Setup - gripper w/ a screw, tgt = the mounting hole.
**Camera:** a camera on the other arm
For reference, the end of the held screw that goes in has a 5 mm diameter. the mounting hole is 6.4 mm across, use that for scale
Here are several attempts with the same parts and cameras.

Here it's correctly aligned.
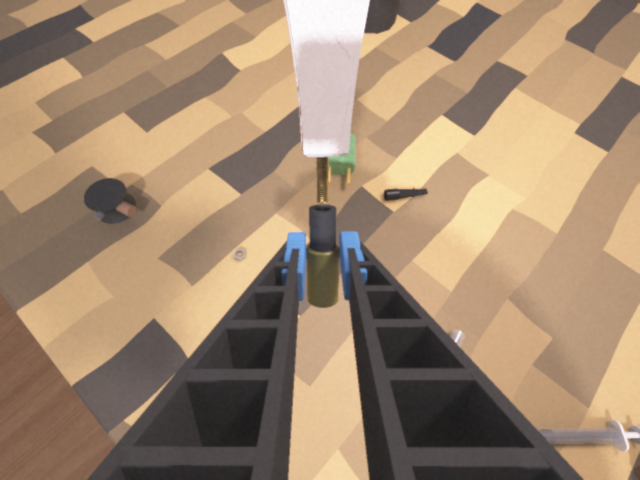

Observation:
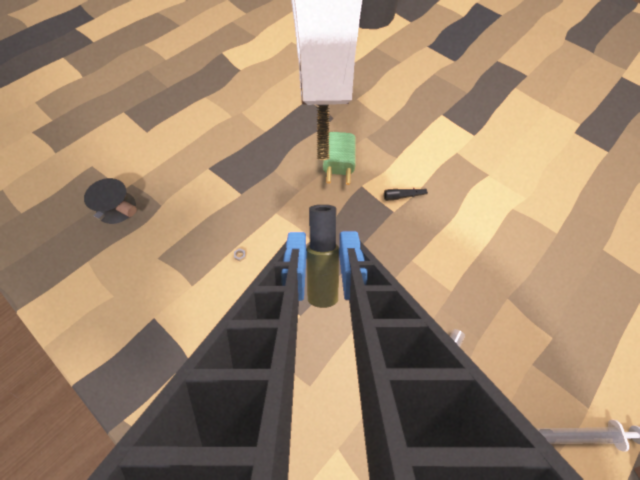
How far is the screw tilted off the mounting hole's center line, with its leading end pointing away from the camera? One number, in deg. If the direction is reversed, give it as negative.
1
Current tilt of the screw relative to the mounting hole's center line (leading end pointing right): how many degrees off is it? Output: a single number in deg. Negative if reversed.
0

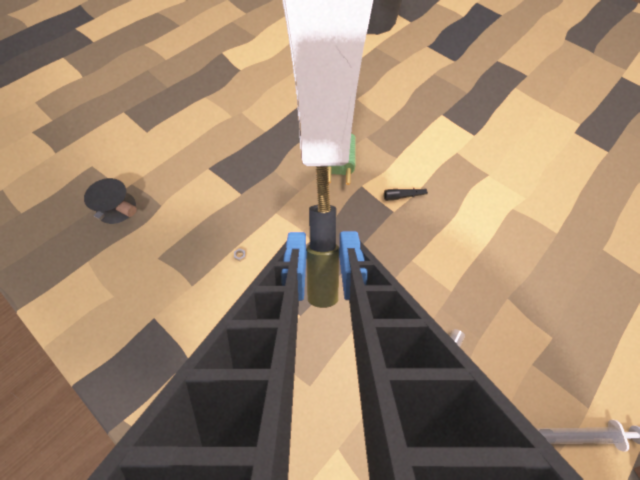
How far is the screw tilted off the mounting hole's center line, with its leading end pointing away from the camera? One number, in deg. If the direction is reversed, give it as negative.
-3
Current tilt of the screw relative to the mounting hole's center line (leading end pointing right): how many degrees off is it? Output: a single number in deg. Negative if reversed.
3

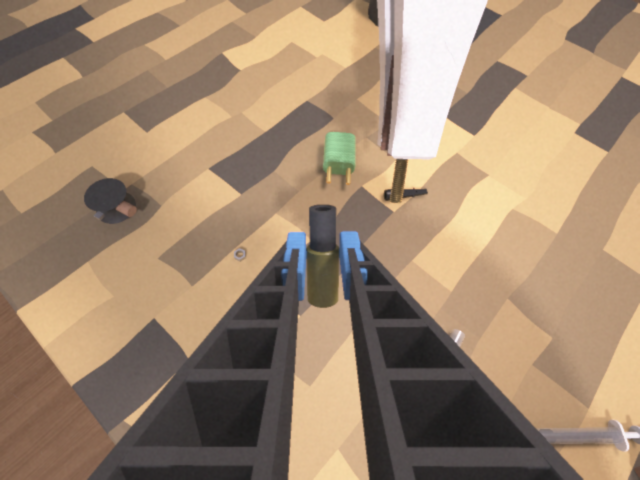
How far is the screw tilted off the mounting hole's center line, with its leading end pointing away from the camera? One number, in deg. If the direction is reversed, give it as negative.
2
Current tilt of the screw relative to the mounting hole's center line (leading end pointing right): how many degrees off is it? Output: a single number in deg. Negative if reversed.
-3

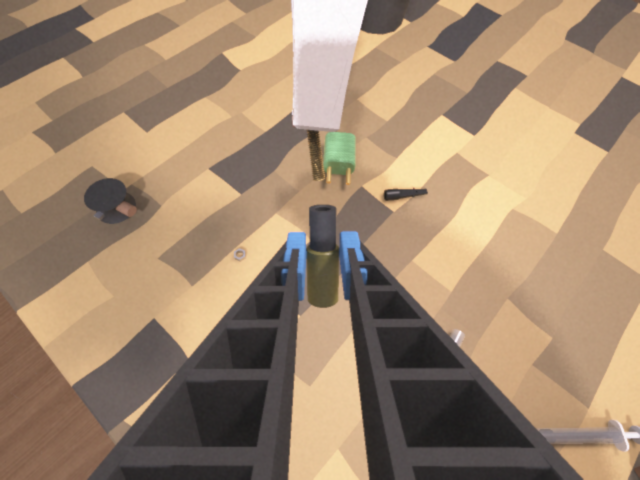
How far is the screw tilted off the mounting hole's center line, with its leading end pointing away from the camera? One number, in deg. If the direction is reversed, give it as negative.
0
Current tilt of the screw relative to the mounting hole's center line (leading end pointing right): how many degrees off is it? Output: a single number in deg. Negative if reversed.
7

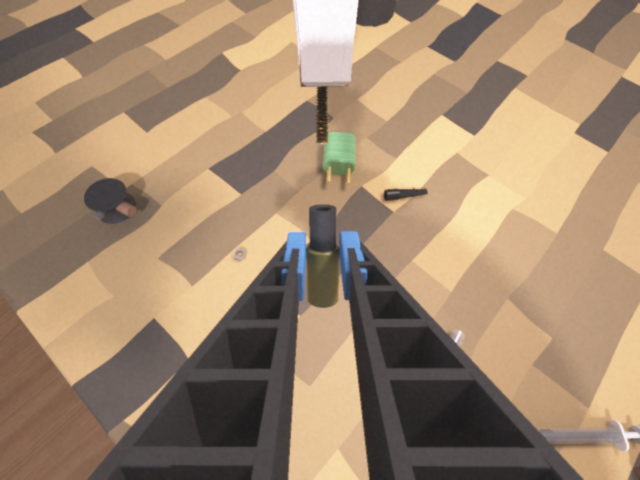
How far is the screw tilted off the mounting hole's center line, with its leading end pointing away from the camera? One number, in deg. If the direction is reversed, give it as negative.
0
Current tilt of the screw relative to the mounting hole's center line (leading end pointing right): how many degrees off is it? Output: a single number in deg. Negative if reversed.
0
